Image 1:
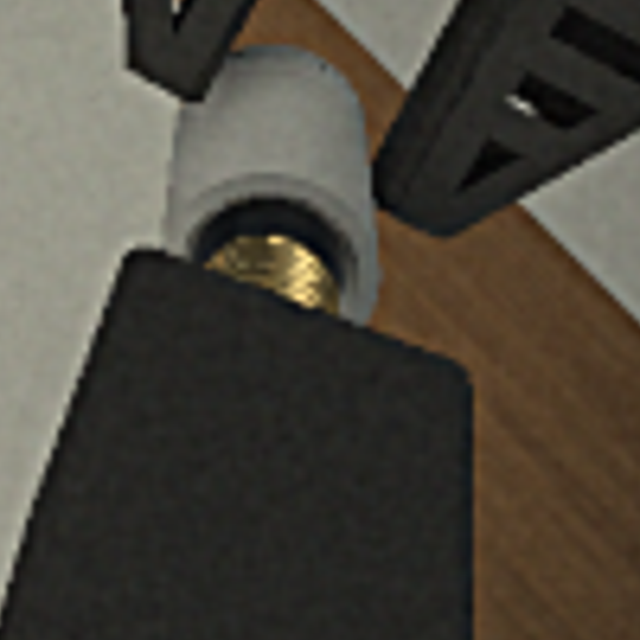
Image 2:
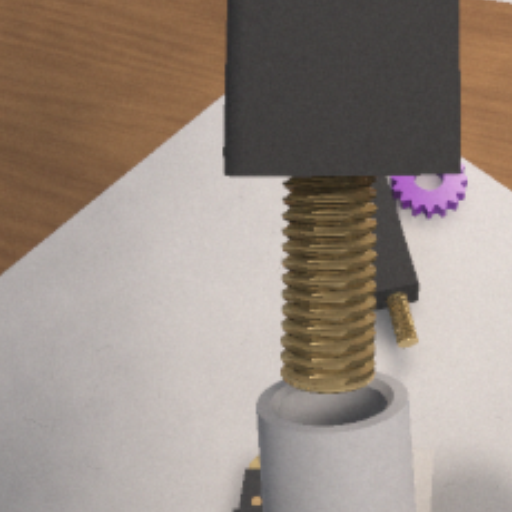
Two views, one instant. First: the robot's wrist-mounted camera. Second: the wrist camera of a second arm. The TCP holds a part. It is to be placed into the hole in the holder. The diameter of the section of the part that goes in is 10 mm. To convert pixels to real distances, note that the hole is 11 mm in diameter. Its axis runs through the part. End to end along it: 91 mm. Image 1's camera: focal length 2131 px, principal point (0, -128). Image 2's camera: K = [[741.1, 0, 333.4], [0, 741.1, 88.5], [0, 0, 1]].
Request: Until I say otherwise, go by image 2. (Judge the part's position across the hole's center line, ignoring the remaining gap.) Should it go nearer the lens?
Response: Yes
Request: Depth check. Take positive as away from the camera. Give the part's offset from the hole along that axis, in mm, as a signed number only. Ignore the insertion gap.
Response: +0.8
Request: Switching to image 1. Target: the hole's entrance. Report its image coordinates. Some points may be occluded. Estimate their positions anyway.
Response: (268, 273)
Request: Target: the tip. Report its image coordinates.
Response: (267, 298)
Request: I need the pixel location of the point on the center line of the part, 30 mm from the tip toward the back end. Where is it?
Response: (231, 529)
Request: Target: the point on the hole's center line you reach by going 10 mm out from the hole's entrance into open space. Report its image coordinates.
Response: (268, 343)
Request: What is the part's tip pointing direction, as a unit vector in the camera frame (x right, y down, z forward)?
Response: [0.19, -0.24, 0.95]
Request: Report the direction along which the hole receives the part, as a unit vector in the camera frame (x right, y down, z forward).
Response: [0.12, -0.28, 0.95]
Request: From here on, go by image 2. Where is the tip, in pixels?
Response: (327, 375)
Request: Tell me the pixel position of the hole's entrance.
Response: (332, 397)
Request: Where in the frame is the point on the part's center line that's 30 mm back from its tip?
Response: (330, 82)
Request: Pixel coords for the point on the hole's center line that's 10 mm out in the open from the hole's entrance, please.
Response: (325, 299)
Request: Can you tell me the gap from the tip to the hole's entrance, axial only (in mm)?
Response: 2.0 mm
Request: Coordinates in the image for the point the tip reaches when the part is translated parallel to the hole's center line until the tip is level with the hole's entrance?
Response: (329, 394)
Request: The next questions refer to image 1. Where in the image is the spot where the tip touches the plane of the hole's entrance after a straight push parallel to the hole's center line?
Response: (267, 284)
